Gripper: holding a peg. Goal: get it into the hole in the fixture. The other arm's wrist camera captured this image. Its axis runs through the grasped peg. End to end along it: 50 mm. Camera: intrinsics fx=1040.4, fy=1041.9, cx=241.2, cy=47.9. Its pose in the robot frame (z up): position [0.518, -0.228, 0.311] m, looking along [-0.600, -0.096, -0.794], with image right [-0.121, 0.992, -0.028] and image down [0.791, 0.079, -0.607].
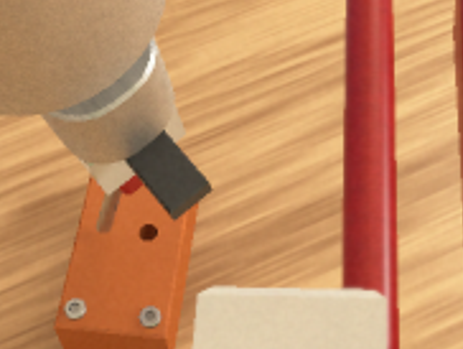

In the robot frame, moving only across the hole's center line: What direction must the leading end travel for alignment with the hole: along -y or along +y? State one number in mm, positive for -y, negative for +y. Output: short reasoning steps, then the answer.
Move right ≈ 12.8 mm, along [-0.39, 0.92, 0.00]
Move to the far side ≈ -3.2 mm, along [-0.92, -0.39, 0.00]
y: 12.8 × 0.92 + -3.2 × -0.39 = 13.0 mm
So: -13.0

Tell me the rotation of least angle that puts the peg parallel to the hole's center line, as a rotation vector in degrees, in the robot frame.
[15, 8, 0]

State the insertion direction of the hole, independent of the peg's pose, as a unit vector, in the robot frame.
[0.00, 0.00, -1.00]

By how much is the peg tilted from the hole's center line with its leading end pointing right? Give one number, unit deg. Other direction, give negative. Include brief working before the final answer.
Leading end at (103, 227)
10 mm back along its center line: (108, 209)
If it were straight, that would be at (99, 212)
The difference has a component of 9.9 px right
At about 3.39 px/mm, that's 9.9 / 3.39 = 2.9 mm
Its upper end leans asin(2.9 / 10) = 17° that way, so its leading end points left
So: -17

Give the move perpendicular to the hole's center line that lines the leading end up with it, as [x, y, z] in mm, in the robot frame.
[-2.1, 13.1, 0.0]
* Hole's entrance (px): (148, 232)
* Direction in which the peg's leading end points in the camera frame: [-0.25, 0.66, 0.70]
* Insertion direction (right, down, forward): [0.03, 0.61, 0.79]
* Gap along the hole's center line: 4.3 mm
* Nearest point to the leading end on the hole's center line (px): (146, 225)
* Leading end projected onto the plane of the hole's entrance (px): (105, 234)
